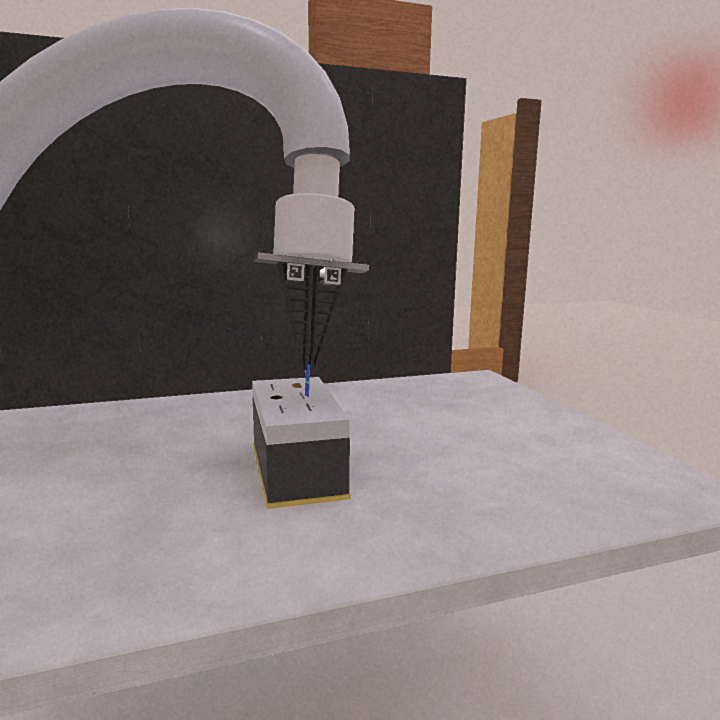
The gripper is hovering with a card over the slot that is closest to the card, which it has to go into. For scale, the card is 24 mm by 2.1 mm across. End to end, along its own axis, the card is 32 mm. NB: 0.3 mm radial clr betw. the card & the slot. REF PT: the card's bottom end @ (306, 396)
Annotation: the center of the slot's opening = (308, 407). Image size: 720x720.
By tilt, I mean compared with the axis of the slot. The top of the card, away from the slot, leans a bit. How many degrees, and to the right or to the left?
3.2° to the right
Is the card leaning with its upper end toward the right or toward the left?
Its upper end is leaning toward the right.
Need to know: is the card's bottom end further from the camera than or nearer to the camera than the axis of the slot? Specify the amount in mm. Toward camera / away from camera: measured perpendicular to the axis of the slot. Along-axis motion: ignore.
Can't tell exactly from this view: probably between 8.0 mm nearer and 6.0 mm further. A closer look or another angle would help.
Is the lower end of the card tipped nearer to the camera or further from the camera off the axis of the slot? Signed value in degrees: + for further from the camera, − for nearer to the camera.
-14.7
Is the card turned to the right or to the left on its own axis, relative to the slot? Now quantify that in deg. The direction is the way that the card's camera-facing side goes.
left, 4.8 degrees
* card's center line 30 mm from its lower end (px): (308, 366)
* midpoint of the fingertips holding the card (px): (307, 369)
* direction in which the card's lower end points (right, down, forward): [-0.04, 1.00, -0.01]
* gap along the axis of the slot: 10.8 mm
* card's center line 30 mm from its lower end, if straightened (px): (306, 367)
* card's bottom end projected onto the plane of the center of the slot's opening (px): (306, 406)
